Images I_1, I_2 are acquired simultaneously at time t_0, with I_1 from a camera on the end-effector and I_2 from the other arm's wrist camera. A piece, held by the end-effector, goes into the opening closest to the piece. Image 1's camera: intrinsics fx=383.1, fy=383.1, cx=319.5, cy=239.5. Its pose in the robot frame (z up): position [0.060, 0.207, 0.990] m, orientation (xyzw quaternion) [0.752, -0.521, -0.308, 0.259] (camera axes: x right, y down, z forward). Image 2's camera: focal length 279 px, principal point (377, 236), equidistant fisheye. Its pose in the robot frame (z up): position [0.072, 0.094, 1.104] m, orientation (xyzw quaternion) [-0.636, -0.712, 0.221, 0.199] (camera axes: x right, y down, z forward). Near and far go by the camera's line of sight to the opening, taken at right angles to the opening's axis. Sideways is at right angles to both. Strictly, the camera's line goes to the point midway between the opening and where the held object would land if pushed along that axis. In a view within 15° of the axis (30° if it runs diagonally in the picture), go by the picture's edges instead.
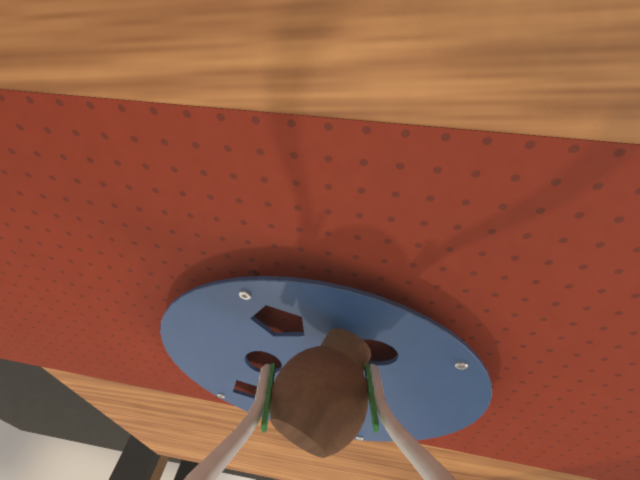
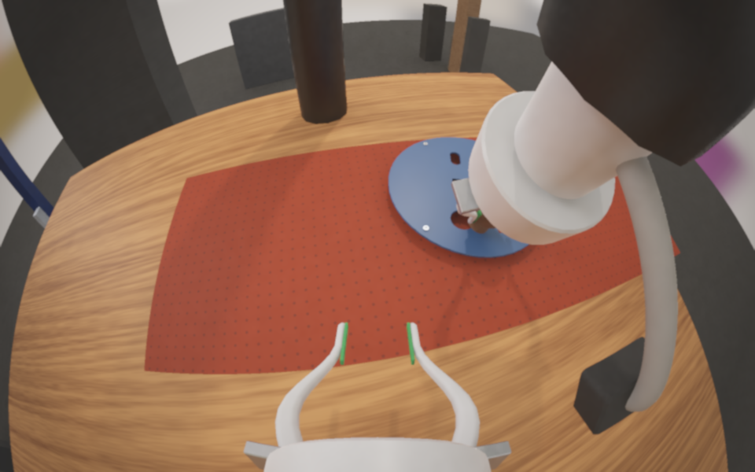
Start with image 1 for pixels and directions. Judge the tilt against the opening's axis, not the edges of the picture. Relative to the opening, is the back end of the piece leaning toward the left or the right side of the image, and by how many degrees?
Toward the left side, 18 degrees
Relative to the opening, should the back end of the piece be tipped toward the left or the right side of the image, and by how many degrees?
Toward the right side, 18 degrees
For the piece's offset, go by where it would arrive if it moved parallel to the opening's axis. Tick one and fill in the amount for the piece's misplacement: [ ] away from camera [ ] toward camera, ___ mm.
Toward camera, 11 mm
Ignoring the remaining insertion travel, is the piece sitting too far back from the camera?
No.
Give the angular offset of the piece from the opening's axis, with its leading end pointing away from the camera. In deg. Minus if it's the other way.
-1
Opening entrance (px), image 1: (372, 353)
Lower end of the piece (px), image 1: (349, 343)
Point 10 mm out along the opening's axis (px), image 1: (369, 374)
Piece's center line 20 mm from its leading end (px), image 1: (327, 383)
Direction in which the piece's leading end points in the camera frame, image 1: [0.49, -0.65, 0.59]
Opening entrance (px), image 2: (462, 219)
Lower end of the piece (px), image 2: (477, 225)
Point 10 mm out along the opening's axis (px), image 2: (465, 212)
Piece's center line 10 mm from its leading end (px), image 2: (482, 218)
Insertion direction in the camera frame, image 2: [0.00, 0.57, 0.82]
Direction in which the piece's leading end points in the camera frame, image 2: [-0.30, 0.60, 0.74]
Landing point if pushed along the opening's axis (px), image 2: (476, 227)
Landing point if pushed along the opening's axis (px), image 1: (350, 336)
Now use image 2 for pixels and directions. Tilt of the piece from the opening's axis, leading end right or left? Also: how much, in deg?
13 degrees left
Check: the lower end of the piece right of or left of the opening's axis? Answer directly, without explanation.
Right
